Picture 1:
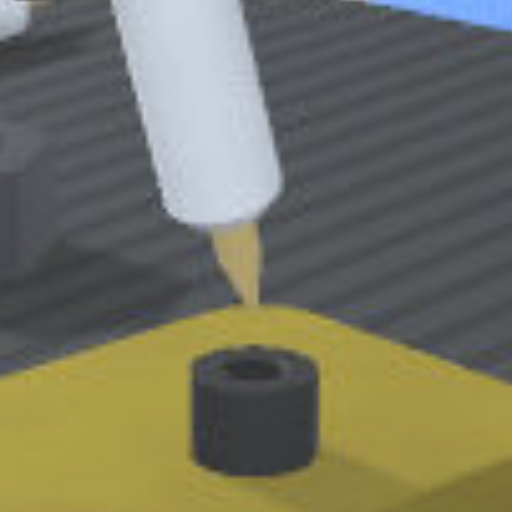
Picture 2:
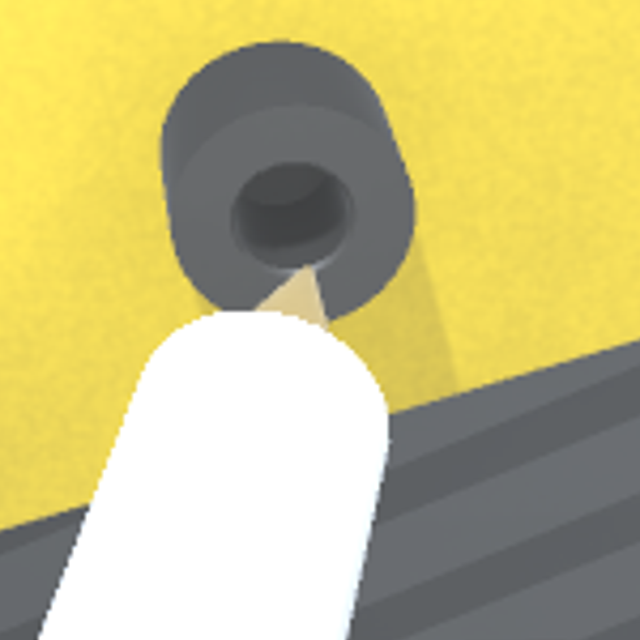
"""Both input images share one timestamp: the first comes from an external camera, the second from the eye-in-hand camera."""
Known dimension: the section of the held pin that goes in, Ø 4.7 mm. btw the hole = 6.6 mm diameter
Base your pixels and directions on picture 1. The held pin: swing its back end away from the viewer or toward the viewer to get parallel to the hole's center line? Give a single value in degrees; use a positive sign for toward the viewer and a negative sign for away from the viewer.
-10
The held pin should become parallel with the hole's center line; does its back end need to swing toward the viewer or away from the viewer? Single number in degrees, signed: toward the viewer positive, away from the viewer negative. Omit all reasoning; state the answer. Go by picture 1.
-10
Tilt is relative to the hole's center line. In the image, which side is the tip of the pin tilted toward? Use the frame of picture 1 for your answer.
Right
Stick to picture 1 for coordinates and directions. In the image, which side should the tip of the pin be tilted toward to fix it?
Left
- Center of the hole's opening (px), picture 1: (253,368)
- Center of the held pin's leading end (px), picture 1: (253,311)
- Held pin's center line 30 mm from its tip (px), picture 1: (191,64)
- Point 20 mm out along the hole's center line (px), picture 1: (252,193)
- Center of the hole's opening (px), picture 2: (292,219)
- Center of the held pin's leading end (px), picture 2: (307,272)
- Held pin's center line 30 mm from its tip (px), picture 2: (203,614)
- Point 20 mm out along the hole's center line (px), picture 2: (337,393)
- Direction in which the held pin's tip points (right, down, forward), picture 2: [0.23, -0.40, 0.89]
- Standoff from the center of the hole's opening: 7 mm
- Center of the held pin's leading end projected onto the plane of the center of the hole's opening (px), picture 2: (293,219)
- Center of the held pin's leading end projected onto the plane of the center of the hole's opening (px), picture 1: (254,368)
